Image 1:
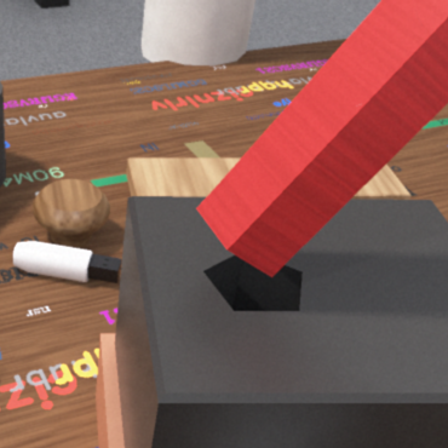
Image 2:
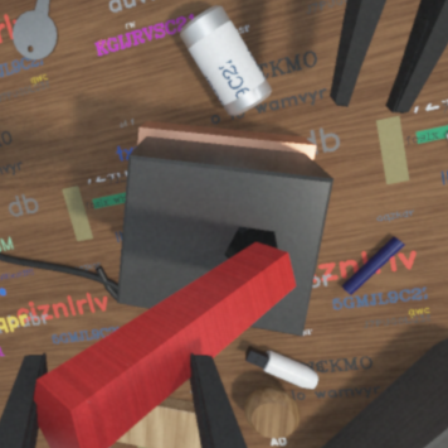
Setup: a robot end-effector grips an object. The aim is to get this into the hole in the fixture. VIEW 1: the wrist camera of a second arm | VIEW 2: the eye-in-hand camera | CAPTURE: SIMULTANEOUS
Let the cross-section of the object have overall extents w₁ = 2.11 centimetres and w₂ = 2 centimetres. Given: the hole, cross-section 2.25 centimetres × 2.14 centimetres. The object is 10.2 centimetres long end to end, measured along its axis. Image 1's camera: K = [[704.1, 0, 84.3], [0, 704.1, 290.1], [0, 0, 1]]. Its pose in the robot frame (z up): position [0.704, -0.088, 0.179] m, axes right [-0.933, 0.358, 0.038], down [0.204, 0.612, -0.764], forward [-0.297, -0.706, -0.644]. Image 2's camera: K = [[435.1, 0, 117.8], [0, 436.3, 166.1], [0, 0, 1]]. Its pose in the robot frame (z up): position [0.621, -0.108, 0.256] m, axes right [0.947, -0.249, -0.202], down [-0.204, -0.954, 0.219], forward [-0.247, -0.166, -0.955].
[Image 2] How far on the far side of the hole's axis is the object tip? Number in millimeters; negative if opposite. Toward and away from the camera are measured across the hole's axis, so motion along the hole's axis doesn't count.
+4.0
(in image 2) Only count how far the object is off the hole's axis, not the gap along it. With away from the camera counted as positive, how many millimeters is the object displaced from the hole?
4.0 mm
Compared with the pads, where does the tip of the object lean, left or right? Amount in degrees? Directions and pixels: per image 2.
46° right
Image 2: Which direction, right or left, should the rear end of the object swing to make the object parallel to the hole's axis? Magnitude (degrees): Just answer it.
34° right
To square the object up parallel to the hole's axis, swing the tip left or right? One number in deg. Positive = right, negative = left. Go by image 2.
-34
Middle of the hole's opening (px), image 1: [256, 281]
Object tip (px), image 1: [236, 239]
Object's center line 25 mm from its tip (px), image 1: [323, 148]
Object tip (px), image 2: [270, 268]
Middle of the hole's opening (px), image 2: [253, 250]
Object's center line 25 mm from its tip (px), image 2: [235, 294]
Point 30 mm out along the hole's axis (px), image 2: [261, 286]
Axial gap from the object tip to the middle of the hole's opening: 9.9 mm
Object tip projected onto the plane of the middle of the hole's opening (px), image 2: [267, 257]
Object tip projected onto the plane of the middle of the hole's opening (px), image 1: [228, 275]
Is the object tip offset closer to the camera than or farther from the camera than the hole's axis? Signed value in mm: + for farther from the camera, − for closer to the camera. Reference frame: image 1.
0.0
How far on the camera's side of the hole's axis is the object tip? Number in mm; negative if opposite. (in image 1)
0.0
